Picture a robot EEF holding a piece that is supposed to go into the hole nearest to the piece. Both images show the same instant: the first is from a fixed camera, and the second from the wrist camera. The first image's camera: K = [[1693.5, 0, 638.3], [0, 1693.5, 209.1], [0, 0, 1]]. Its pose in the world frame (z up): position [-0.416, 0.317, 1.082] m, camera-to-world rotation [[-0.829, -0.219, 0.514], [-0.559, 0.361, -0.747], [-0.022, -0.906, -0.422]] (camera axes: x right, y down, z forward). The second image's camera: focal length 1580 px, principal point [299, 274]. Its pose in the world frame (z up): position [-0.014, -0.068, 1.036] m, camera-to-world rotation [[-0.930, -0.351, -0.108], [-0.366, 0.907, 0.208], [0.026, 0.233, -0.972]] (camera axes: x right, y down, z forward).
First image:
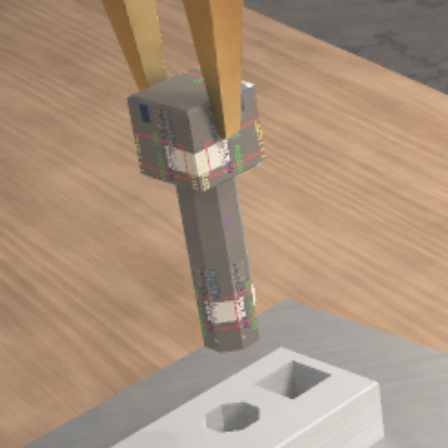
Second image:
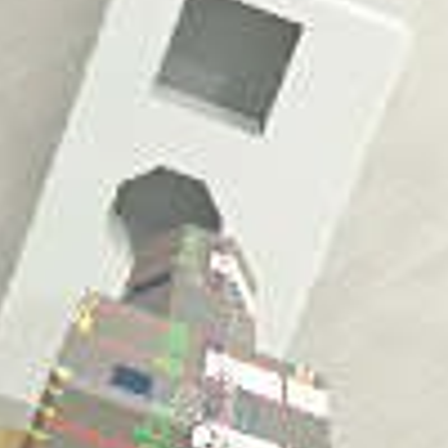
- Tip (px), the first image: [232, 337]
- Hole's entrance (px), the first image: [231, 416]
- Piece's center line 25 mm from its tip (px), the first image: [221, 271]
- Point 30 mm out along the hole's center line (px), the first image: [220, 340]
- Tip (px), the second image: [190, 287]
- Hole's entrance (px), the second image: [163, 224]
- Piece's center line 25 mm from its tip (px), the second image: [181, 338]
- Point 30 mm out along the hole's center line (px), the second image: [151, 265]
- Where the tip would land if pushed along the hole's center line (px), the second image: [198, 239]
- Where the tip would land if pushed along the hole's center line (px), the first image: [244, 422]
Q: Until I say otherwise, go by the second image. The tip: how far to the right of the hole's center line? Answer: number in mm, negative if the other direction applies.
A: 5.8
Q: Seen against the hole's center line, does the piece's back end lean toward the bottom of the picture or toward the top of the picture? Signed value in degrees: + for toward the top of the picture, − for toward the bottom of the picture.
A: -2
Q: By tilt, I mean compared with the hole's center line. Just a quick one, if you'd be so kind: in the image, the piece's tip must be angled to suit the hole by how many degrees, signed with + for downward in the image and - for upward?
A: +2°
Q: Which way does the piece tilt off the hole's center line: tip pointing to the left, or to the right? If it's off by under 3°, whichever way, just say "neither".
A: neither
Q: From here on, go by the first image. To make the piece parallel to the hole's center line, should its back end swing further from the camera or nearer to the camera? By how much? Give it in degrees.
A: 1° further
